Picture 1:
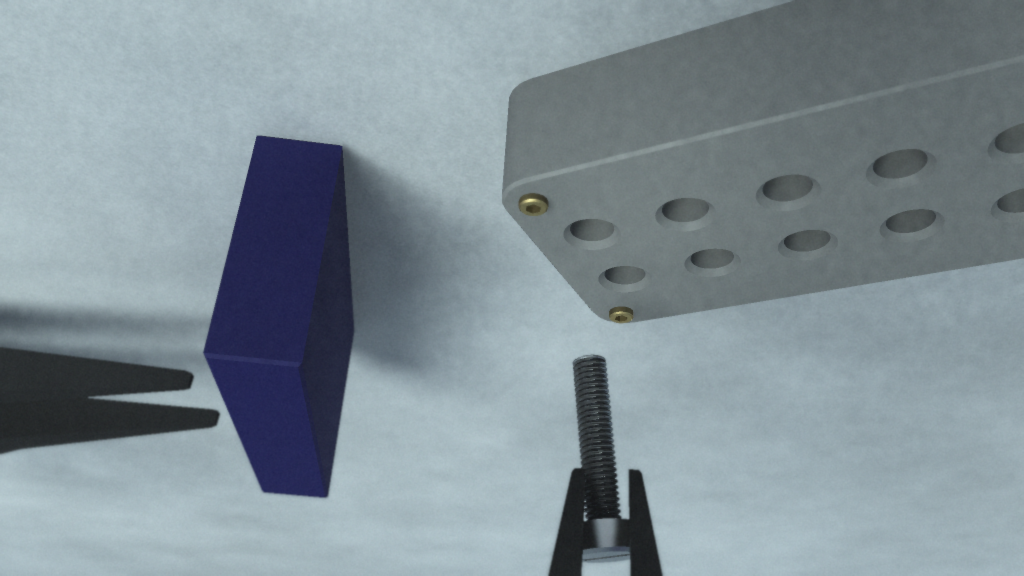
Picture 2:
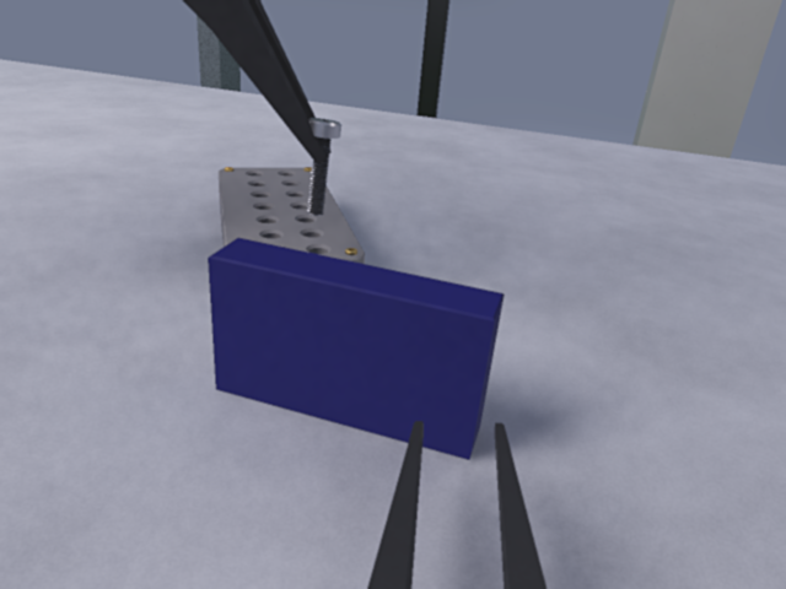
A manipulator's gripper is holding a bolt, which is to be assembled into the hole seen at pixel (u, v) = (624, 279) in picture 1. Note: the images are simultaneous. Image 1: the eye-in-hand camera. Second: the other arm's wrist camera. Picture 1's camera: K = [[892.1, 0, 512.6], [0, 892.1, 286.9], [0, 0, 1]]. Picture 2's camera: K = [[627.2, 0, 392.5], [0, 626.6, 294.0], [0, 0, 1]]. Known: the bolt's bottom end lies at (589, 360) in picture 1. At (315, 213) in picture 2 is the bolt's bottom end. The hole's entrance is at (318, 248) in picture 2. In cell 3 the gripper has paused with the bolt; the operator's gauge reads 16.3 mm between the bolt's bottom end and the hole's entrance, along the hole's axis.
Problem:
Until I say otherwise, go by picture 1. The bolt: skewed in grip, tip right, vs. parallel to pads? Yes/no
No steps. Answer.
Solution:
no

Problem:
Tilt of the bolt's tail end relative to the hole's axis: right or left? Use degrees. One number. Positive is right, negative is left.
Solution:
5

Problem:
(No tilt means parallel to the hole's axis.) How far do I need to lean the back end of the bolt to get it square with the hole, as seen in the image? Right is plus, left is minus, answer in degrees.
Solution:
-5°

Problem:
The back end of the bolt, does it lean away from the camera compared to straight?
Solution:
Yes

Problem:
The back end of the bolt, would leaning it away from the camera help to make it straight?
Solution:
No

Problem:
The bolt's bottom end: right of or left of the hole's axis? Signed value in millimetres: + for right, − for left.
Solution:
-6

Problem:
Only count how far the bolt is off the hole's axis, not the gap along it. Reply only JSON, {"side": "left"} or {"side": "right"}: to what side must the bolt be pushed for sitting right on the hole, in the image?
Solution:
{"side": "right"}
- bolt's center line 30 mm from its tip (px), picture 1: (605, 538)
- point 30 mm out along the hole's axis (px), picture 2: (320, 171)
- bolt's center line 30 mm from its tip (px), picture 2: (324, 129)
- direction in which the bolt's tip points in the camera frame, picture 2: [-0.15, 0.91, 0.37]
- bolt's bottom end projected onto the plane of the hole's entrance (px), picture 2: (314, 255)
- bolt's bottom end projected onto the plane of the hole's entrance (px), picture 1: (590, 278)

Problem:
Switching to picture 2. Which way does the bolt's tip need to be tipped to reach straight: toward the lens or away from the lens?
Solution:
Away from the lens, by 5°.

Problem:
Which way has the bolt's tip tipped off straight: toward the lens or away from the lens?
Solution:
Toward the lens, by 5°.
